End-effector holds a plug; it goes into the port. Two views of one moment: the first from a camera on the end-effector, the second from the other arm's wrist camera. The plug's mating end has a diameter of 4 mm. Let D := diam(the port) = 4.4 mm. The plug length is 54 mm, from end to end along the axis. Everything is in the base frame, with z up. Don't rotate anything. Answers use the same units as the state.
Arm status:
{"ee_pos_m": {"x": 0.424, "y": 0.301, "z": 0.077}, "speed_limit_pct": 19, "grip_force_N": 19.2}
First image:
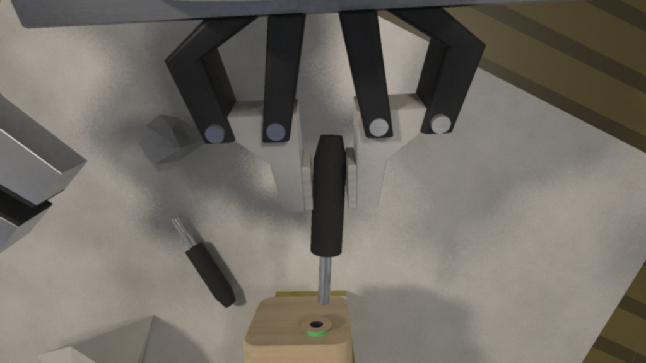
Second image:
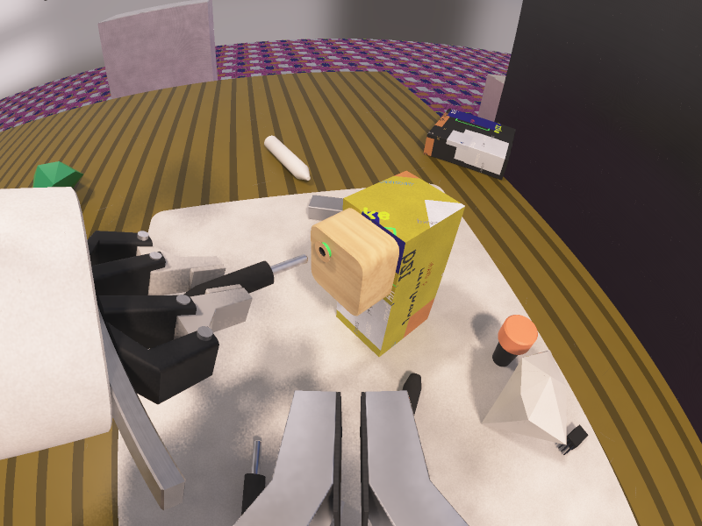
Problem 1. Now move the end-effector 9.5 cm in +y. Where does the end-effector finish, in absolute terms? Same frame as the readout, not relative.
{"x": 0.424, "y": 0.396, "z": 0.077}
